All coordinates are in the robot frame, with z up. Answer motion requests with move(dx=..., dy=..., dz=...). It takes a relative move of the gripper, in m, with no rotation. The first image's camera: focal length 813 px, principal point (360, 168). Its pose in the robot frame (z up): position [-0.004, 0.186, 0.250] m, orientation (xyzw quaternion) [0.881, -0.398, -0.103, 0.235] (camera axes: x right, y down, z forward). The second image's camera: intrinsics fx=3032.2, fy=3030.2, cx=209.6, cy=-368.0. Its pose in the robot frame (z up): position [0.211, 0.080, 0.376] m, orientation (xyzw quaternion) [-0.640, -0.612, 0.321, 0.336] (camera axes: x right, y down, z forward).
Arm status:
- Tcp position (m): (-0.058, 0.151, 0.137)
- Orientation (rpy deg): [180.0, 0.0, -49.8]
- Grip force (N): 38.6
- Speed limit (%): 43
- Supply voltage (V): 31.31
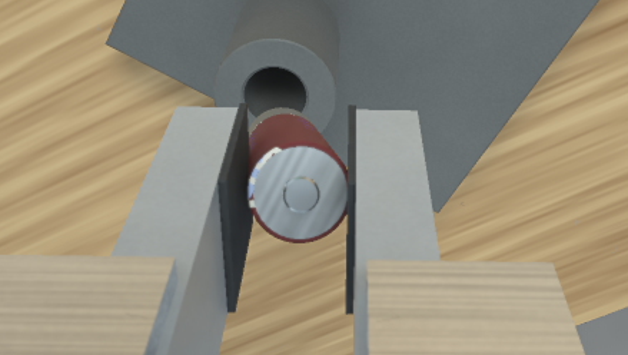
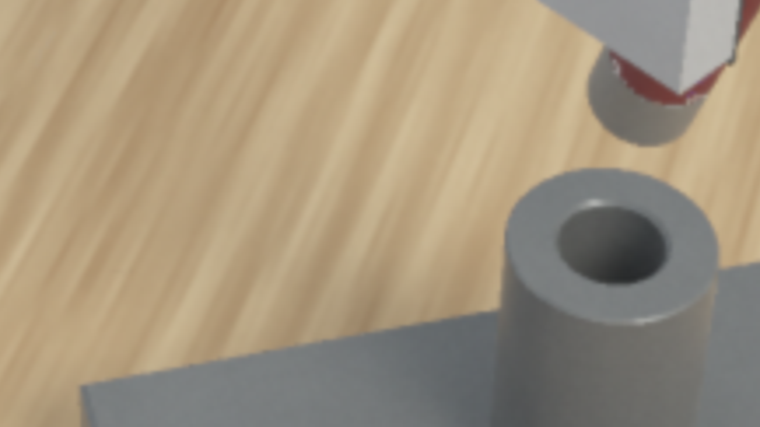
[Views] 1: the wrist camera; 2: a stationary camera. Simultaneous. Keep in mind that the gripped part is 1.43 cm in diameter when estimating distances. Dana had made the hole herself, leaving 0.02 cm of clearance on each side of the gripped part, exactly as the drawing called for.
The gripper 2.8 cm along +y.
move(dx=0.000, dy=0.028, dz=0.000)

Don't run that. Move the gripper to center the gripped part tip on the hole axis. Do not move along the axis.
move(dx=-0.007, dy=0.000, dz=0.000)
